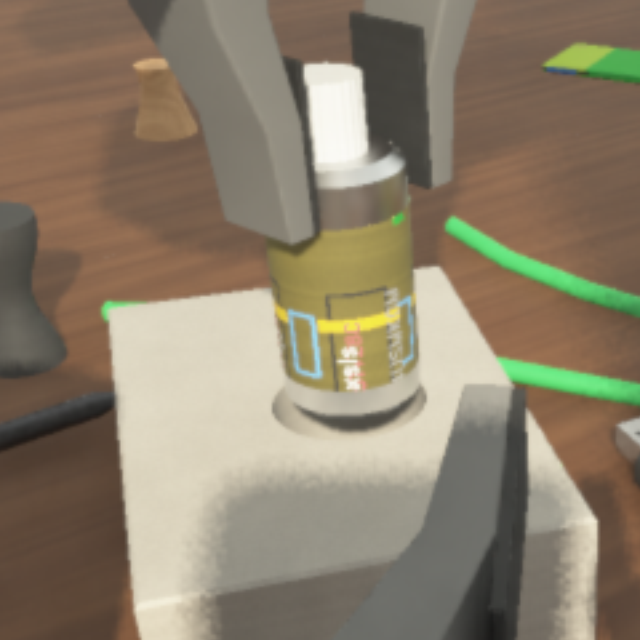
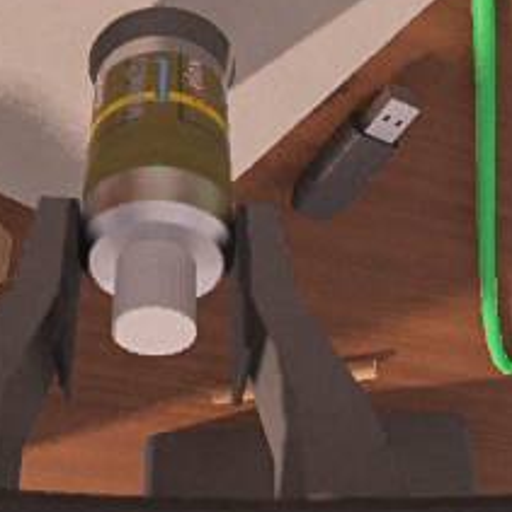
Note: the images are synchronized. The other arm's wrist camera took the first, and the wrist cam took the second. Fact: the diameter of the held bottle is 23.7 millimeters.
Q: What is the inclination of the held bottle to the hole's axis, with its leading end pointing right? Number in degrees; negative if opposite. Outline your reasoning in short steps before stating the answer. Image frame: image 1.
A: Leading end at (354, 391)
50 mm back along its center line: (326, 112)
If it were straight, that would be at (326, 112)
The difference has a component of 0.0 px left
At about 6.48 px/mm, that's 0.0 / 6.48 = 0.0 mm
Its tail end leans asin(0.0 / 50) = 0° that way
=> 0

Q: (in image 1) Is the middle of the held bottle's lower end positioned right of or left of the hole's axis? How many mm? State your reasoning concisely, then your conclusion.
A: Leading end at (354, 391), hole at (349, 400)
Gap along the axis ≈ 2.4 mm
Pushed straight in, it lands at (355, 403)
Its miss has a component of 5.2 px right
Scale that way ≈ 5.66 px/mm
Offset = 5.2 / 5.66 = 0.9 mm
=> right, 0.9 mm

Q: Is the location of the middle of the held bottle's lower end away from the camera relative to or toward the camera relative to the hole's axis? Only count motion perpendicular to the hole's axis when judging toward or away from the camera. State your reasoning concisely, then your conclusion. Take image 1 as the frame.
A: Image 1: leading end at (354, 391), hole at (349, 400)
Image 2: leading end at (161, 82), hole at (161, 68)
Let g be the gap along the axis, d the offset away from image 1's camera, and s the offset to the right in image 1
s ≈ 0.9 mm
In image 1 it looks 1.6 mm out along the axis: 0.87 g + 0.49 d = 1.6
In image 2 it looks 2.6 mm out along the axis: 0.6 g - 0.6 d + 0.53 s = 2.6
Solving: g = 2.5 mm, d = -1.1 mm
=> toward
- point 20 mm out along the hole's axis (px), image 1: (339, 299)
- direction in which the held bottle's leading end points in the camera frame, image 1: [-0.01, 0.84, 0.55]
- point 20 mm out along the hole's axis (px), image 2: (159, 139)
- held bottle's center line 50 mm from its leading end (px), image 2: (154, 297)
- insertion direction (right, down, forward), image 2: [0.04, -0.77, 0.64]
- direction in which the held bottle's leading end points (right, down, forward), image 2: [0.04, -0.77, 0.64]
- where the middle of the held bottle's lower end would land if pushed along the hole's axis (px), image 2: (161, 74)

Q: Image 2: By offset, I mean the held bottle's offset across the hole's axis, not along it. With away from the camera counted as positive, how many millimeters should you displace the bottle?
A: -1.4 mm
